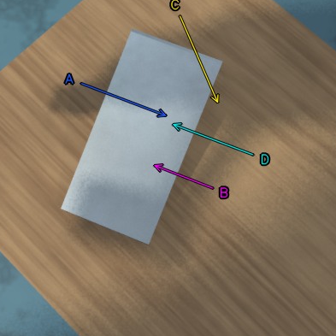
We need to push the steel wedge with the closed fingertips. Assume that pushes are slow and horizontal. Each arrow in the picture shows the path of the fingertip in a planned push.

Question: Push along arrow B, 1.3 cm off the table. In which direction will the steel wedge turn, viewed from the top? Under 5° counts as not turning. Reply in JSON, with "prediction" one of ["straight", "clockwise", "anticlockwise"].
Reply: {"prediction": "clockwise"}
